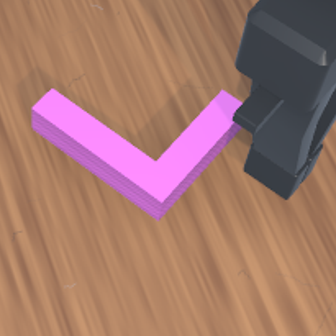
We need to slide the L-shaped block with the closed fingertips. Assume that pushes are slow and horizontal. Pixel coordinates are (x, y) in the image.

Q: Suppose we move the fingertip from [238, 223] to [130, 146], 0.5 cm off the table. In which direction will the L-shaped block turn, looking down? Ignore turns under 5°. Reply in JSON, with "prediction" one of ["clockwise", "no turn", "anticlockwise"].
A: {"prediction": "no turn"}
